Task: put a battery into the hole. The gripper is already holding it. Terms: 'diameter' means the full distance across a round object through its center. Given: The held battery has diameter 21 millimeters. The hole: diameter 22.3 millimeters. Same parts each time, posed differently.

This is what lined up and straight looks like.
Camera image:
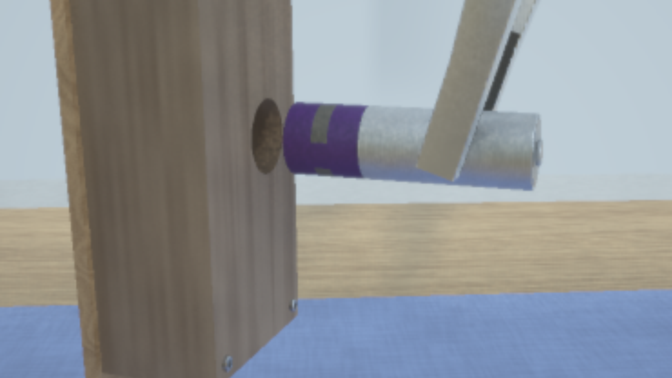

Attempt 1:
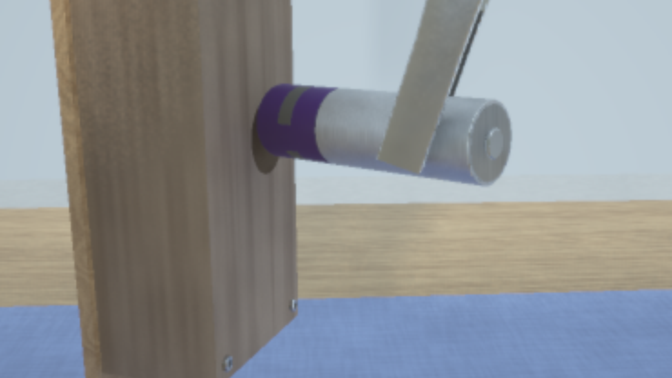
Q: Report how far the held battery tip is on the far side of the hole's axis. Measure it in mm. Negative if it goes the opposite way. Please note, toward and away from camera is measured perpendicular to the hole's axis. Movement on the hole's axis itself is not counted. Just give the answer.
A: -3

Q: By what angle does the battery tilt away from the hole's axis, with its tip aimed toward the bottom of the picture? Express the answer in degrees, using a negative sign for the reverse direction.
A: -3

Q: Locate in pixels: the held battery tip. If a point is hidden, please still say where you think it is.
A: (282, 120)

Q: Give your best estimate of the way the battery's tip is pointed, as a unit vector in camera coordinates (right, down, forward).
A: [-0.80, -0.15, 0.58]

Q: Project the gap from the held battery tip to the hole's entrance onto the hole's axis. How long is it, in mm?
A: 6 mm

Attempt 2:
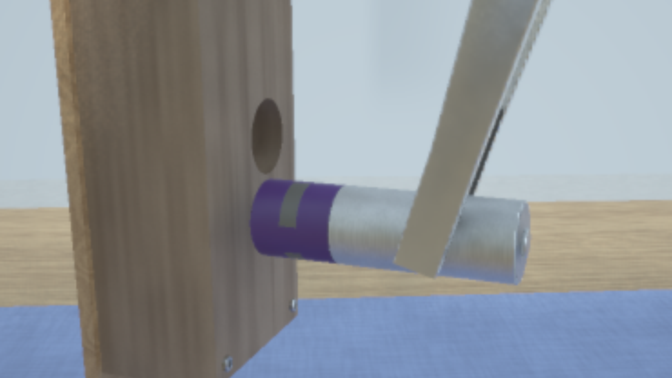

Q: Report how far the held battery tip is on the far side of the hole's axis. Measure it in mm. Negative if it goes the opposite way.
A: -18

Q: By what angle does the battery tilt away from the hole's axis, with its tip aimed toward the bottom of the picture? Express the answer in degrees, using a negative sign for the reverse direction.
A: -1

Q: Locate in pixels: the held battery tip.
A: (267, 216)

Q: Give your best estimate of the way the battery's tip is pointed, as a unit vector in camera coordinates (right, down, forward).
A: [-0.94, -0.10, 0.31]

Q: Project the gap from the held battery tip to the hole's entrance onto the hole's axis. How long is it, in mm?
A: 10 mm

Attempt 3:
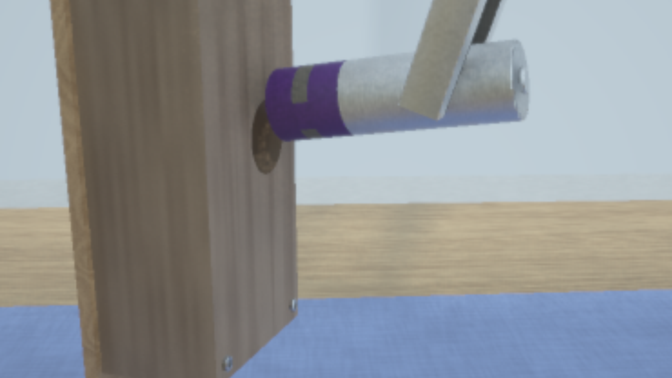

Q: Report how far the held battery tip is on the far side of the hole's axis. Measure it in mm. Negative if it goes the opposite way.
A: -3

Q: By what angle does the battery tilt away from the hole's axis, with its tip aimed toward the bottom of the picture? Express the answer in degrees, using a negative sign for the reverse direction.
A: 8

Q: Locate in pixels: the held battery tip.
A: (282, 105)

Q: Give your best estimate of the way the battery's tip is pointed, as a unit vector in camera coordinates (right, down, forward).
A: [-0.93, 0.04, 0.37]

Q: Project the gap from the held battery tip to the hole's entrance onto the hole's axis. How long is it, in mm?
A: 6 mm

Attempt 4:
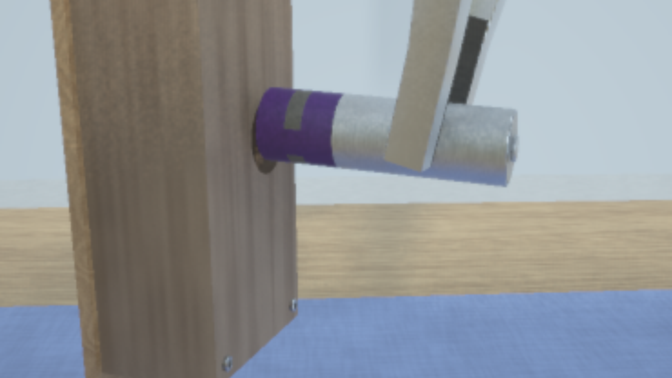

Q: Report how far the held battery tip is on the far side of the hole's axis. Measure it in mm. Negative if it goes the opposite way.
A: -5

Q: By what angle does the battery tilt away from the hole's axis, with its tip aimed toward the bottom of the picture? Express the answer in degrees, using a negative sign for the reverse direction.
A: -3

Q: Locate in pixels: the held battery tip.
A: (269, 123)

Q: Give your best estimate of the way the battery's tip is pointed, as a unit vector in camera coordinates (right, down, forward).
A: [-0.96, -0.12, 0.23]

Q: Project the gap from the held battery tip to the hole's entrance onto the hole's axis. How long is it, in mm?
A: 3 mm

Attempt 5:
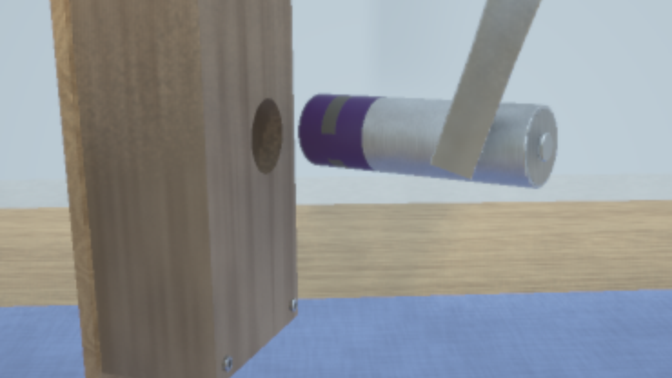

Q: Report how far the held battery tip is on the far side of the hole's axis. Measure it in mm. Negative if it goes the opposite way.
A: 3

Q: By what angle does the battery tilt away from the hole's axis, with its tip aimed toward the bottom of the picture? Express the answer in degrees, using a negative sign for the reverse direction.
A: -1

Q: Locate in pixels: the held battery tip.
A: (319, 129)

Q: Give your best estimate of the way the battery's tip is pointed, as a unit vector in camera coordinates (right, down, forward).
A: [-0.84, -0.12, 0.53]

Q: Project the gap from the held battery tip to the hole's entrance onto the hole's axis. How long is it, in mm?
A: 15 mm

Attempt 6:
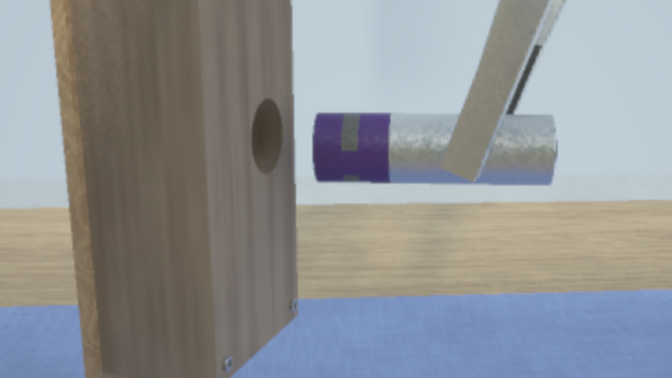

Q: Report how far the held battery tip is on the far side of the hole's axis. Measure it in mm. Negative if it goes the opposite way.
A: 9

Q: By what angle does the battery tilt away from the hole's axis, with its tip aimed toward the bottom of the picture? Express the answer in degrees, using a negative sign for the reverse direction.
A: 3

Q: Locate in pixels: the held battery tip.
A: (317, 147)

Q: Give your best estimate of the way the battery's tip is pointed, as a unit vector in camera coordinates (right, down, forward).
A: [-1.00, -0.02, 0.07]

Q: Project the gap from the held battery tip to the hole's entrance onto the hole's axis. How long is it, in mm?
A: 12 mm
